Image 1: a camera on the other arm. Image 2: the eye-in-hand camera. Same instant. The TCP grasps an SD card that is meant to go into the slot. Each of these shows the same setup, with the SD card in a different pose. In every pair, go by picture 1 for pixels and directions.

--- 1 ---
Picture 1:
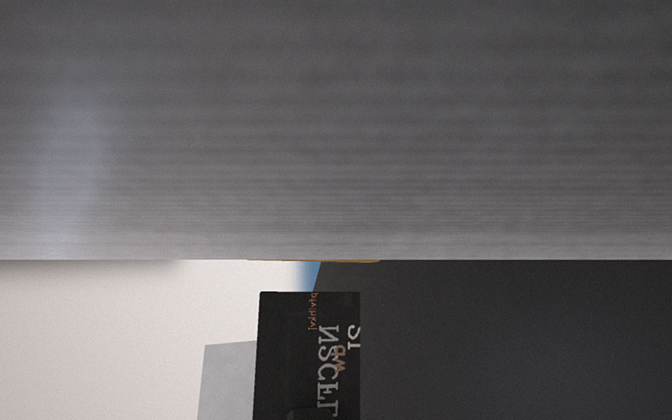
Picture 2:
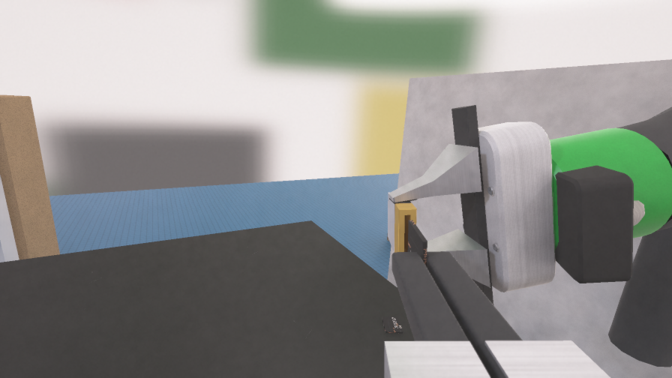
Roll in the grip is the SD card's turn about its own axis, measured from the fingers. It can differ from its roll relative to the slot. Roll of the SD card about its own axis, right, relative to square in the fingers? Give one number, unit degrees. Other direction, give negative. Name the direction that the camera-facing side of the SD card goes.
0
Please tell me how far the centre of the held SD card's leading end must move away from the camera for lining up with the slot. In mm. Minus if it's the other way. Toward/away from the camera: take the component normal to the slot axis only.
0.0
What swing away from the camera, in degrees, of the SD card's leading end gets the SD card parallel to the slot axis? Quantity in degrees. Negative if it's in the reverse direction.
0
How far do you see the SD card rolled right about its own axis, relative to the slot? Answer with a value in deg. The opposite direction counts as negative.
0
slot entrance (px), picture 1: [311, 261]

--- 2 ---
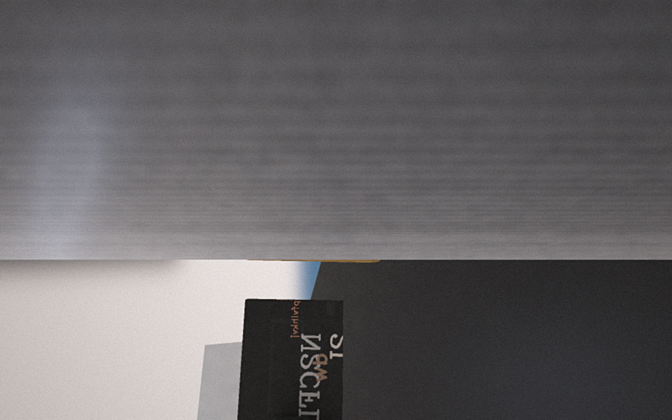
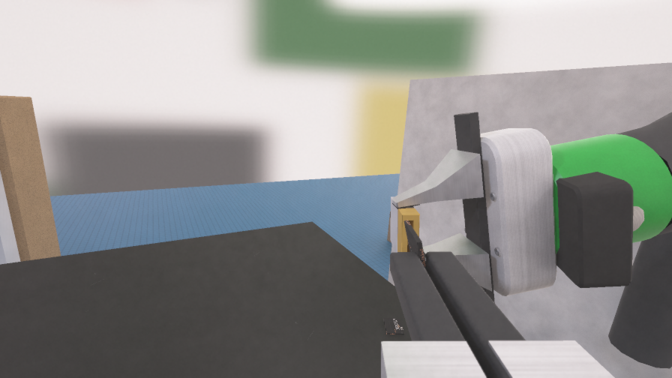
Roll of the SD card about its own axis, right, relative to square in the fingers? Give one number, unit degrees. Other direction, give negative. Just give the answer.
-12
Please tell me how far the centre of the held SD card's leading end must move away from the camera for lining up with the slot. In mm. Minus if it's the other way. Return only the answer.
-2.1
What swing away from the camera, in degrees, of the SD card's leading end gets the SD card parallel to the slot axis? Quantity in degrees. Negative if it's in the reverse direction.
0
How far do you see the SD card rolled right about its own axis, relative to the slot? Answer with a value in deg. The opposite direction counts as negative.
-12
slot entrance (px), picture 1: [311, 261]

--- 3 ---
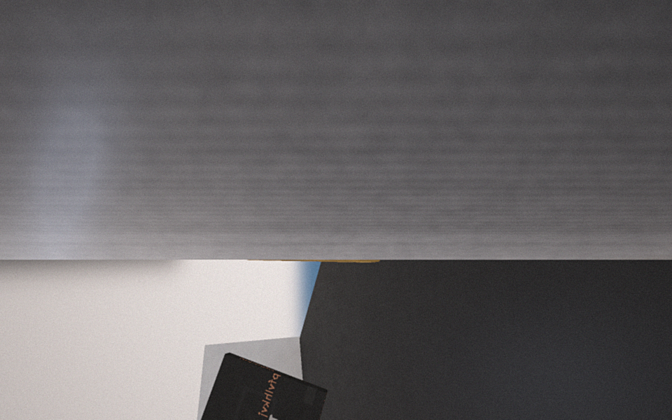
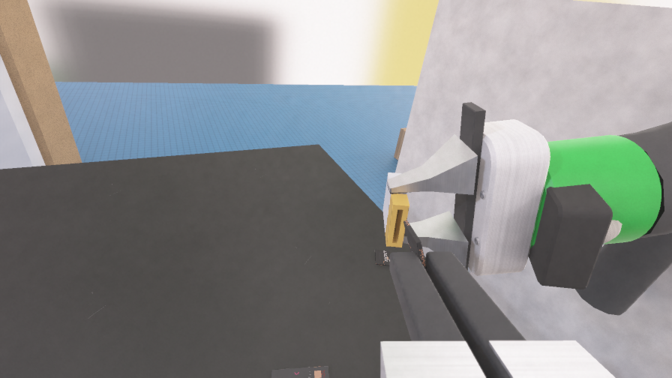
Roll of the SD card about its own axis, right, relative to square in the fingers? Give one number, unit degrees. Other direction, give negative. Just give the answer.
-13
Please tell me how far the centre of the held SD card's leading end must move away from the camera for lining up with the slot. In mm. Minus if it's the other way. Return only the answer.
3.7
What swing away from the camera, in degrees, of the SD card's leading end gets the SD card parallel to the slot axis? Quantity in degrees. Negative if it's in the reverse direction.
-3
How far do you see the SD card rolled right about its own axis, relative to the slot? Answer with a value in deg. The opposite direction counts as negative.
-18
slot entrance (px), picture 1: [311, 261]

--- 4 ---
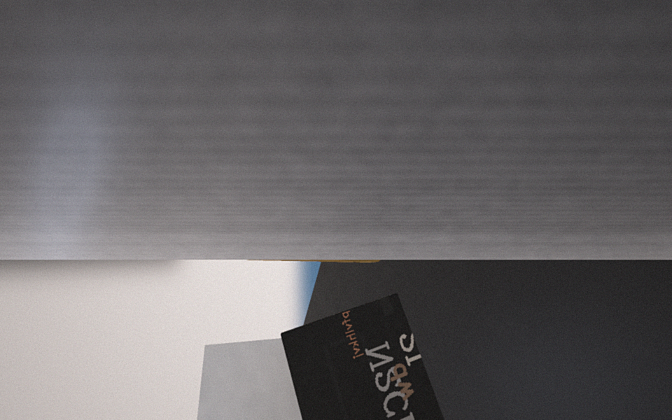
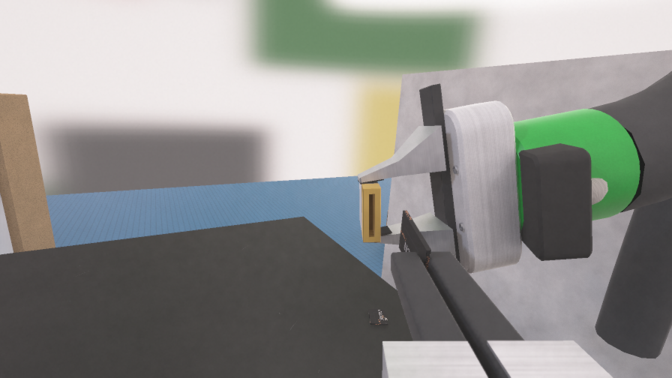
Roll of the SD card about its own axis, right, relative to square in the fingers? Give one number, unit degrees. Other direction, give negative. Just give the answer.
1
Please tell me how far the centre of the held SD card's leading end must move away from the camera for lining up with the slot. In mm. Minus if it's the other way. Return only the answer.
14.7
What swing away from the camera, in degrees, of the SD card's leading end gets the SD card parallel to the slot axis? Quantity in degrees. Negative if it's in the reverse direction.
-7
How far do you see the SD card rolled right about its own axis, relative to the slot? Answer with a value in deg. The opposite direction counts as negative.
0
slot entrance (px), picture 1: [311, 261]
